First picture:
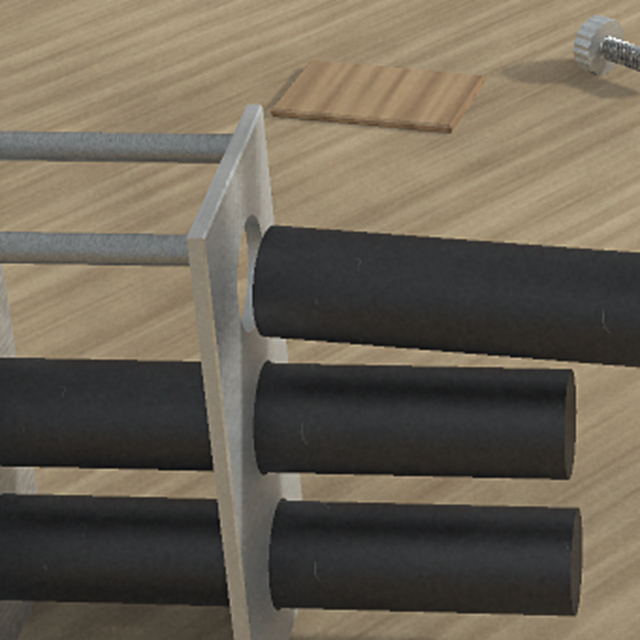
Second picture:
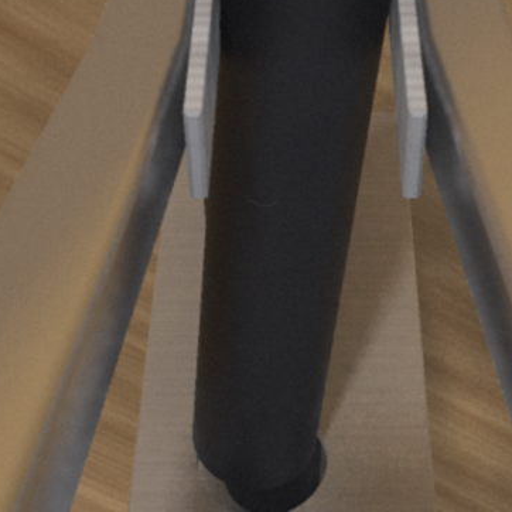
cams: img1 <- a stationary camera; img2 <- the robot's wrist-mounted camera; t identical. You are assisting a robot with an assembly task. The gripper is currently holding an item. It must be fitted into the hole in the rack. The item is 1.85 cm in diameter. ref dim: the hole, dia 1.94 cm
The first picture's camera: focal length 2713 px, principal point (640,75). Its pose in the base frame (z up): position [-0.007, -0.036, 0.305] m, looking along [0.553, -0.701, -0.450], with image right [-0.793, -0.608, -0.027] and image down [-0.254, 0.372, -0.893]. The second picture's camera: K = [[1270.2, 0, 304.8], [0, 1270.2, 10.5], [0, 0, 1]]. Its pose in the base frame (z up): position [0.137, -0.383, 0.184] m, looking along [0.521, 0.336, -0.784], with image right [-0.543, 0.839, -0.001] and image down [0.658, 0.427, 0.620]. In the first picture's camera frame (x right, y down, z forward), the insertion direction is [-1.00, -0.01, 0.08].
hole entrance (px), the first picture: (250,273)
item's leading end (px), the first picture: (269,280)
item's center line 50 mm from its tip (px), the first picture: (566,304)
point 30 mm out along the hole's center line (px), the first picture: (431,276)
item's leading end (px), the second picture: (254,433)
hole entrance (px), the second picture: (262,456)
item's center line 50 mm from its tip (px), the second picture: (281,197)
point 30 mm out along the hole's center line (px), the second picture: (257,329)
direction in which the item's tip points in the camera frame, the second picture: [-0.09, 0.79, 0.61]
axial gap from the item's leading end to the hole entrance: 2.7 mm
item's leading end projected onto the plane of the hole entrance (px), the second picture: (255,443)
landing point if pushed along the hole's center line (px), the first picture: (253,280)

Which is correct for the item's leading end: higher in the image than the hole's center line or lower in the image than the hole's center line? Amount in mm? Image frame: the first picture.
lower, 1.2 mm

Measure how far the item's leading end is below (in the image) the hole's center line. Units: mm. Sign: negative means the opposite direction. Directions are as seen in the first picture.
1.2

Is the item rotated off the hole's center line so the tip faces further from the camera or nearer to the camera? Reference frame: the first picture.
further

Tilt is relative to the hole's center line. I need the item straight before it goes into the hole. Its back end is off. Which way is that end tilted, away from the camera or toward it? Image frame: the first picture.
Toward the camera.

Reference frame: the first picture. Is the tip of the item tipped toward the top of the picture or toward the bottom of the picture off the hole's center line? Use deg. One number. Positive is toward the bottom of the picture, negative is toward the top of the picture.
-3

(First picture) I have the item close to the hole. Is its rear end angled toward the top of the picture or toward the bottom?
Bottom

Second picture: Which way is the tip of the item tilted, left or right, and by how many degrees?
Left, 5 degrees

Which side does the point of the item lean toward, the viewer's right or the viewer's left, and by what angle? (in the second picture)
The viewer's left, 5°
